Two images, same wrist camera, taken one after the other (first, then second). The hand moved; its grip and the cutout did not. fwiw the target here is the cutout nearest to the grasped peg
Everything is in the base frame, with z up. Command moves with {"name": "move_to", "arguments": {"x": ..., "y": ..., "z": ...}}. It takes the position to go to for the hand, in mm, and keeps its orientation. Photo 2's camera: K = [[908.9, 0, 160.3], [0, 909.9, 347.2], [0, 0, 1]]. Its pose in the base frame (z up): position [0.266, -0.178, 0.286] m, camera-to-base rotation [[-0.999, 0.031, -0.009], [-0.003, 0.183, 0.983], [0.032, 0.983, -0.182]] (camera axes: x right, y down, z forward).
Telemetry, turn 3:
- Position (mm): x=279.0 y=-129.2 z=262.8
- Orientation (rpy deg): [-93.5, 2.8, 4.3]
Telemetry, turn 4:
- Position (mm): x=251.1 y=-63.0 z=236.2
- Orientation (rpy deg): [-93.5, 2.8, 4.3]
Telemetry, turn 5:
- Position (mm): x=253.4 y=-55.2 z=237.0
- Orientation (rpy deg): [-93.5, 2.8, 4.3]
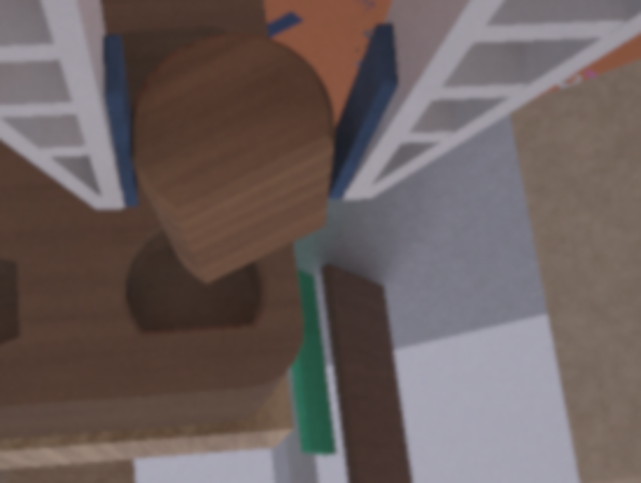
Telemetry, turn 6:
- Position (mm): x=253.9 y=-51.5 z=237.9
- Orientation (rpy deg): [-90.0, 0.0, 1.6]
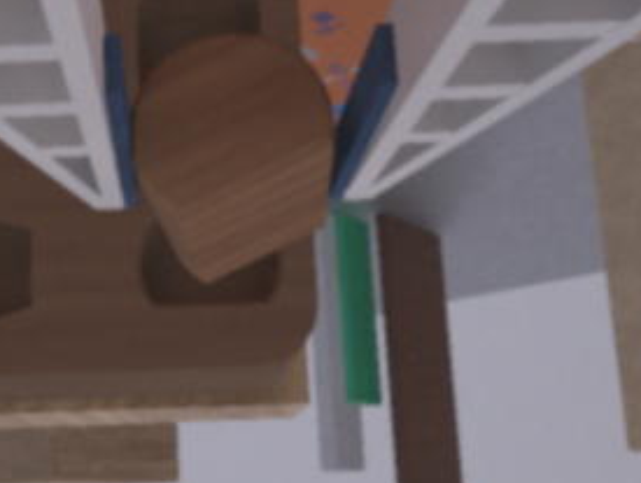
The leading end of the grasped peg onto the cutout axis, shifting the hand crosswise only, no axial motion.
{"name": "move_to", "arguments": {"x": 259.1, "y": -51.4, "z": 236.2}}
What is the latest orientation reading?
[-90.0, 0.0, 1.6]
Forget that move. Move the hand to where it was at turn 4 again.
{"name": "move_to", "arguments": {"x": 251.1, "y": -63.0, "z": 236.2}}
